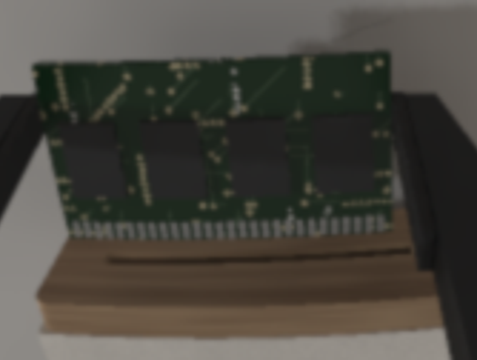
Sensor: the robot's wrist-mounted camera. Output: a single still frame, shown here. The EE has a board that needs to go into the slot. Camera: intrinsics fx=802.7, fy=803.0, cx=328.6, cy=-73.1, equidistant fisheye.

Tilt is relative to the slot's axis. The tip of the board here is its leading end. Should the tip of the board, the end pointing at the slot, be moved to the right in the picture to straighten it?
Yes
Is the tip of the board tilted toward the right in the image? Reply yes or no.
no
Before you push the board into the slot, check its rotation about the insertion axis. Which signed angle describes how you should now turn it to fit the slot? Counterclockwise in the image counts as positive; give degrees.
-4°
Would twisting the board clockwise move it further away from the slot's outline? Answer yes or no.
No
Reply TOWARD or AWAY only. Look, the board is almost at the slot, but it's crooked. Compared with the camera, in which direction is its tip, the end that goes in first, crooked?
AWAY
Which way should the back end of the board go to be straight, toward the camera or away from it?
Away from the camera, by 4°.
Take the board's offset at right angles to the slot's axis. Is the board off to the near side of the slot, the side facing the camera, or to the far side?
near
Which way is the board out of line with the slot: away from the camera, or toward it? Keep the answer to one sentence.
It is out of line toward the camera.
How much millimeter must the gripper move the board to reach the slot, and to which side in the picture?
4.3 mm to the right
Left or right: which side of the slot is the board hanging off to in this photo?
left
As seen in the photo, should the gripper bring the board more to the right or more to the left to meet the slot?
It should bring it more to the right.
